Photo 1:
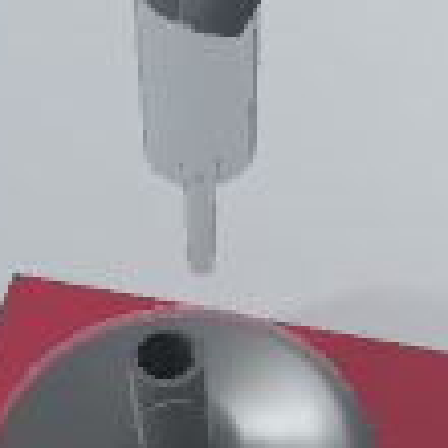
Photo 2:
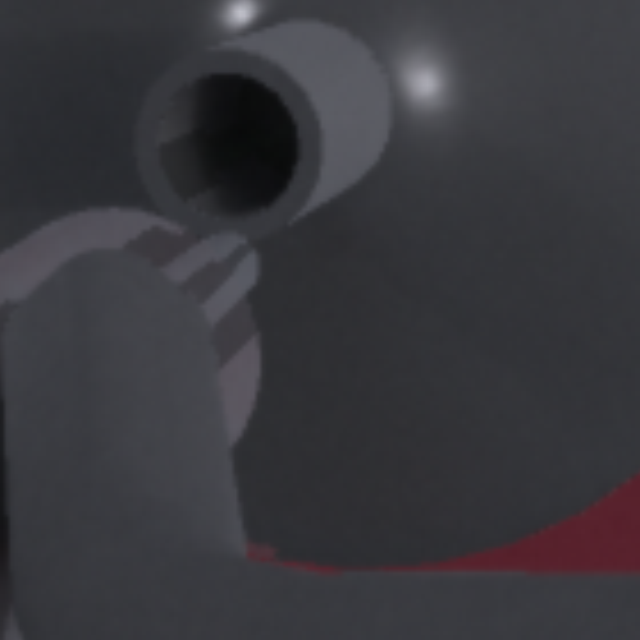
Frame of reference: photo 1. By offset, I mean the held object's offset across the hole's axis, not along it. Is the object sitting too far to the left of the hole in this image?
No

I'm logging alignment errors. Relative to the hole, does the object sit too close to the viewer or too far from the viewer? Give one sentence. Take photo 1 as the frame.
It sits too far from the viewer.

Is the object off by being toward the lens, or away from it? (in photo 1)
Away from the lens, 0.7 mm.

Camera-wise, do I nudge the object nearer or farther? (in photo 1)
nearer

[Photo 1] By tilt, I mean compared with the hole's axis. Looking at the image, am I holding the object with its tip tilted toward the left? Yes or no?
Yes

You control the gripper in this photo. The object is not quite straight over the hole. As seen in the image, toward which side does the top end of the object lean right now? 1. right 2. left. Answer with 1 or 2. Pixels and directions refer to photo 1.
1

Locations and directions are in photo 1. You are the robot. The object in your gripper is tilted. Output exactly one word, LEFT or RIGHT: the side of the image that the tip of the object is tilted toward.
LEFT
